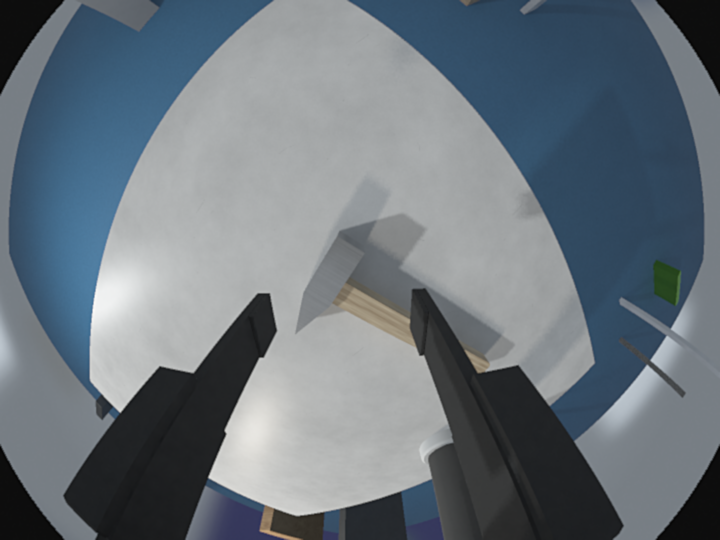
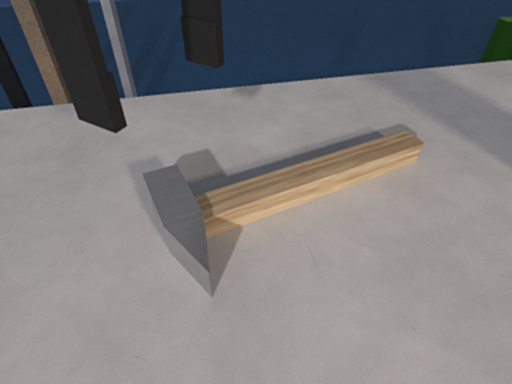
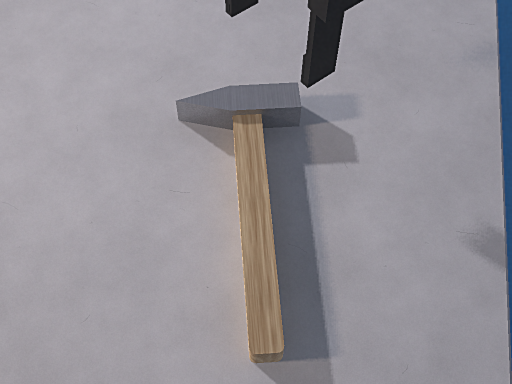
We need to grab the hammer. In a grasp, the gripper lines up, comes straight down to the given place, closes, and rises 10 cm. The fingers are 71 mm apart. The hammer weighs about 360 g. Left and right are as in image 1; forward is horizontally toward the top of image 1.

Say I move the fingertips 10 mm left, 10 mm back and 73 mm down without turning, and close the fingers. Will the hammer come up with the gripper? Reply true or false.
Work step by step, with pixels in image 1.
Open fingertips: (291, 279) and (379, 277)
Their height above the table: 15 mm
Way in: clear.
The fingers overlap it by 9 mm from their tips.
Width at the pads: 45 mm
Once gripped, the pads press on it about 25° from head-on.
Weight: about 360 g
Center of mass: (339, 286), 9 mm horizontally from the middle of where it's gripped
The pads can hold that.
Answer: true

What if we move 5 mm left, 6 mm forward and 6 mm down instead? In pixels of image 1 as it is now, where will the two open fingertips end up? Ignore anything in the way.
(266, 296) and (399, 293)

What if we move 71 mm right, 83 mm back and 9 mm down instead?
(395, 405) and (484, 393)

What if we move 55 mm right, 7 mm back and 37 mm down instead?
(374, 296) and (474, 290)

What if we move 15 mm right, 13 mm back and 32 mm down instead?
(313, 307) and (422, 303)

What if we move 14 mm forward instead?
(270, 288) and (412, 283)

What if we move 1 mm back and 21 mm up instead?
(261, 335) and (419, 332)

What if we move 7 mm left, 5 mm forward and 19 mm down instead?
(270, 289) and (392, 286)

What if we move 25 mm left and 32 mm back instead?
(244, 357) and (361, 359)
